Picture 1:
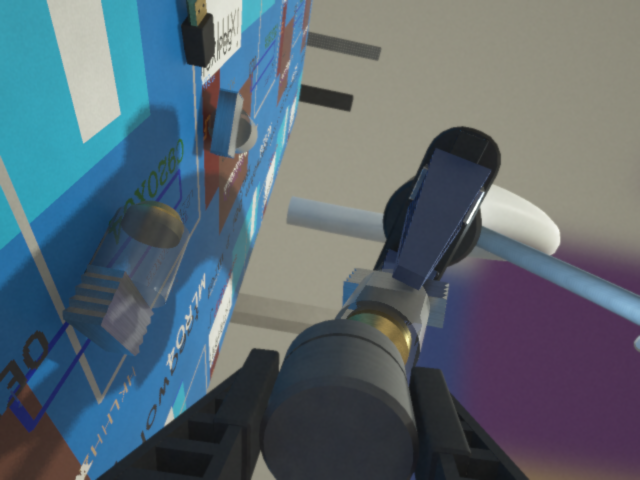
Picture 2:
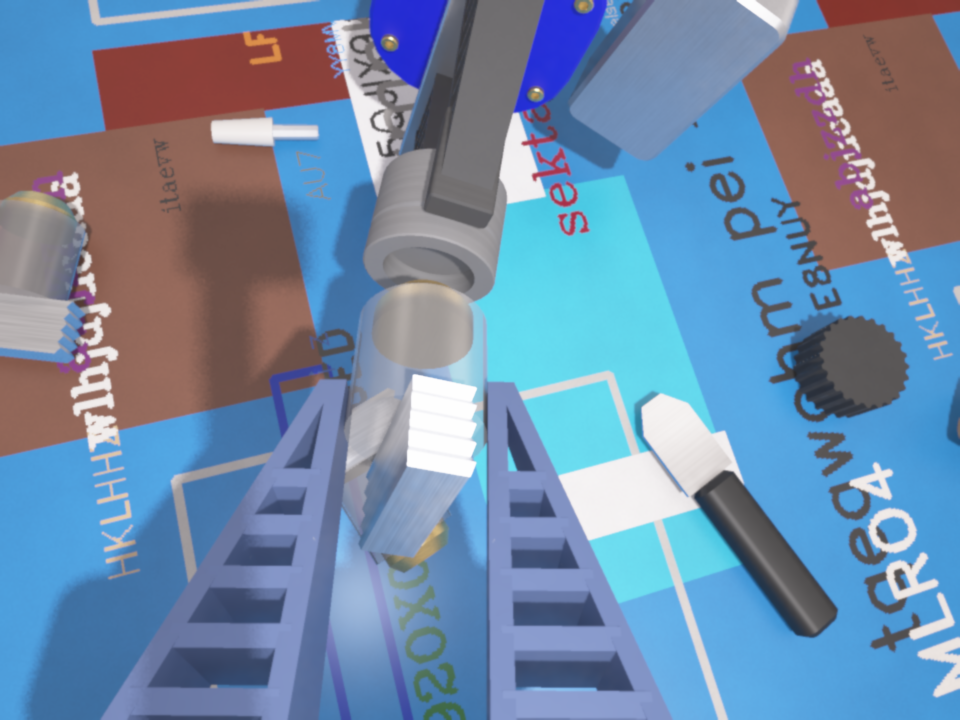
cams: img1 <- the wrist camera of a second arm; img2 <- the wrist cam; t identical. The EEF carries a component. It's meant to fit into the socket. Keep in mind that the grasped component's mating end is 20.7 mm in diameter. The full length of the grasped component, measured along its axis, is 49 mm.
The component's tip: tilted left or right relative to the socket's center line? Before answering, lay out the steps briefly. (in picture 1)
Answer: Tip at (368, 353)
30 mm back along its center line: (389, 307)
If it were straight, that would be at (366, 308)
The difference has a component of 22.7 px right
At about 2.89 px/mm, that's 22.7 / 2.89 = 7.9 mm
Its tail end leans asin(7.9 / 30) = 15° that way, so its tip points left
So: left
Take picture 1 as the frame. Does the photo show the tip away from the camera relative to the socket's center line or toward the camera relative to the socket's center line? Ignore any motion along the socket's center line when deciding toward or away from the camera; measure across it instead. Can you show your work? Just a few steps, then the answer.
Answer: Picture 1: tip at (368, 353), socket at (343, 374)
Picture 2: tip at (424, 304), socket at (428, 273)
Let g be the gap along the axis, d the offset away from picture 1's camera, and s the offset to the right in picture 1
s ≈ 6.3 mm
In picture 1 it looks 6.0 mm out along the axis: 0.56 g - 0.83 d + 0.05 s = 6.0
In picture 2 it looks 6.6 mm out along the axis: 0.86 g - 0.1 d - 0.5 s = 6.6
Solving: g = 11.4 mm, d = 0.9 mm
So: away
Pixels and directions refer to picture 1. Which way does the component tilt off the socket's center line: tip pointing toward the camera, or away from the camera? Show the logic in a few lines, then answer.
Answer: Tip at (368, 353)
30 mm back along its center line: (389, 307)
If it were straight, that would be at (366, 308)
The difference has a component of 3.5 px toward the camera
At about 2.65 px/mm, that's 3.5 / 2.65 = 1.3 mm
Its tail end leans asin(1.3 / 30) = 2° that way, so its tip points away from the camera
So: away
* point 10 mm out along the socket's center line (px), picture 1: (345, 352)
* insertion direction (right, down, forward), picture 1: [-0.11, 0.24, -0.96]
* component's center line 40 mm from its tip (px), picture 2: (413, 471)
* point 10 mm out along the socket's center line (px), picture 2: (421, 312)
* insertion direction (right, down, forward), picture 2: [0.14, -0.90, 0.41]
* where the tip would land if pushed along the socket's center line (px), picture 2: (433, 259)
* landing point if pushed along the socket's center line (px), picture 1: (368, 378)
